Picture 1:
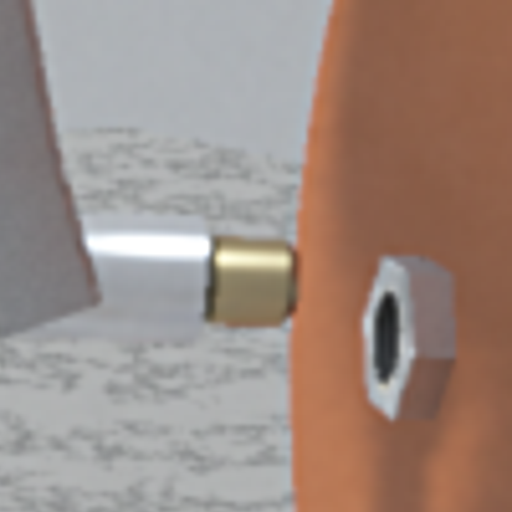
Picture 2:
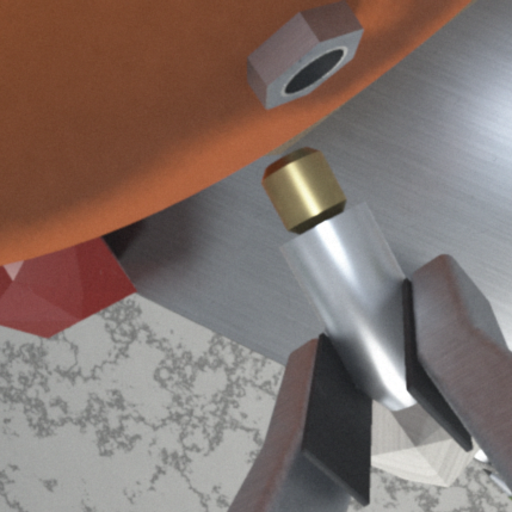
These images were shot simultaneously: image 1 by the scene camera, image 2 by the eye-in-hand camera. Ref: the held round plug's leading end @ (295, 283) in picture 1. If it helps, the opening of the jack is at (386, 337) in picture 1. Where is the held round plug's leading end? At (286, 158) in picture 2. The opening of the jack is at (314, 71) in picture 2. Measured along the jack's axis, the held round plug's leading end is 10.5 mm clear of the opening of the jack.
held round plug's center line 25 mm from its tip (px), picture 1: (121, 277)
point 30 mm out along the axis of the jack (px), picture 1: (179, 334)
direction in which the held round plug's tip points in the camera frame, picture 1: [1.00, 0.04, -0.05]
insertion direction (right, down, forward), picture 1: [1.00, 0.01, 0.06]
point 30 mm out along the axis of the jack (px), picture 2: (403, 204)
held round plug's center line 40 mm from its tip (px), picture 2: (385, 341)
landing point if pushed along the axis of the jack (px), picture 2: (254, 111)
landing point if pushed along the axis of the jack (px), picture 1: (366, 285)
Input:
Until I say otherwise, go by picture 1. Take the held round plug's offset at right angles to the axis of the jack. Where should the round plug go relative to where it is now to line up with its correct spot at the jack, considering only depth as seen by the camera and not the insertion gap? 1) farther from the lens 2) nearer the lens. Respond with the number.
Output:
2
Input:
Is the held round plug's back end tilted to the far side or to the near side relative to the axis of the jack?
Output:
far side
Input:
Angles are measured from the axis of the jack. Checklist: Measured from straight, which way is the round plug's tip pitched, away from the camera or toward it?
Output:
The tip is pitched 7° toward the camera.
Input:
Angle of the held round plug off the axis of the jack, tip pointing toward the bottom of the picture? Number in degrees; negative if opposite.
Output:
1
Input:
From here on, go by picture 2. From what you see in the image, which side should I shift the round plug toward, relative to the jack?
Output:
The right
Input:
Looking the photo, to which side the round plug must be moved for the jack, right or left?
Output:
Right
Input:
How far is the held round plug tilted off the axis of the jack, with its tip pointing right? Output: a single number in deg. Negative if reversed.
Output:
6
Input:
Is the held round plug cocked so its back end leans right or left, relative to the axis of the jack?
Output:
left
